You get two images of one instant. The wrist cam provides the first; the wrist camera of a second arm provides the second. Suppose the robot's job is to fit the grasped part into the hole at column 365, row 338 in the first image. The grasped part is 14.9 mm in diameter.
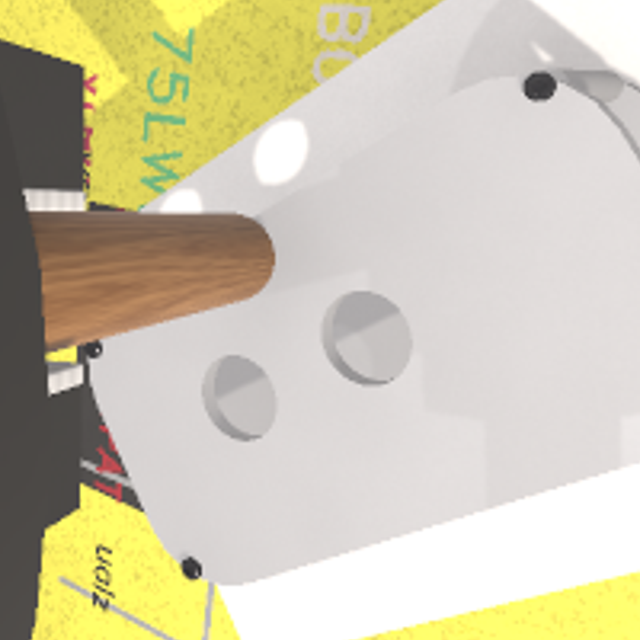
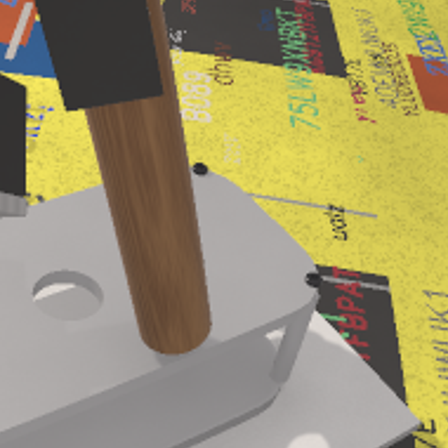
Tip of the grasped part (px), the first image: (230, 257)
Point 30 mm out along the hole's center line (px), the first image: (266, 378)
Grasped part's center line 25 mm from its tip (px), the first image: (181, 263)
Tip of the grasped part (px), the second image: (175, 324)
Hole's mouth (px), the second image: (68, 294)
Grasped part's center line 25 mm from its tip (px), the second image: (159, 242)
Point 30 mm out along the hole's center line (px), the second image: (79, 183)
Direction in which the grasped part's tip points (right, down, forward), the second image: [0.26, 0.61, 0.75]
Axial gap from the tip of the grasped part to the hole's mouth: 5.2 mm
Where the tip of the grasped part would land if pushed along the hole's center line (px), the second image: (171, 342)
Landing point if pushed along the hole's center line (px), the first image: (247, 253)

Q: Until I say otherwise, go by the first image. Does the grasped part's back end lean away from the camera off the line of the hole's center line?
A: No

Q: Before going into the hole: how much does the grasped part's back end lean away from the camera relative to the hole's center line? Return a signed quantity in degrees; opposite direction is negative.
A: -17

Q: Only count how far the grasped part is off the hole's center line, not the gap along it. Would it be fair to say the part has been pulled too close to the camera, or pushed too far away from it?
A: pushed

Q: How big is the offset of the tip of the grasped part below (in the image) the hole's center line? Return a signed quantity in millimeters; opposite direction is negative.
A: -18.8

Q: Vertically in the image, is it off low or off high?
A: High

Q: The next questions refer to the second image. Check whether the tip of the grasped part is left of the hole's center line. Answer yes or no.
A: No
